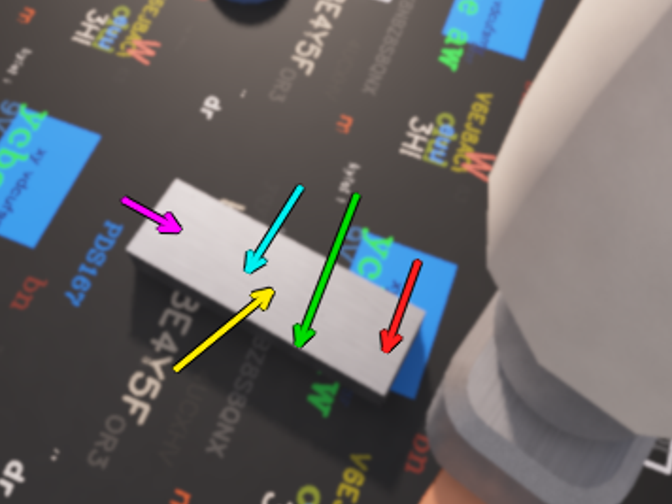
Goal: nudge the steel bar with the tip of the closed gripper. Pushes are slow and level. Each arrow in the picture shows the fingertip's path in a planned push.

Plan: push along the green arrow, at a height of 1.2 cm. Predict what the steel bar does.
It slides, and turns clockwise by about 40° (seen from above).
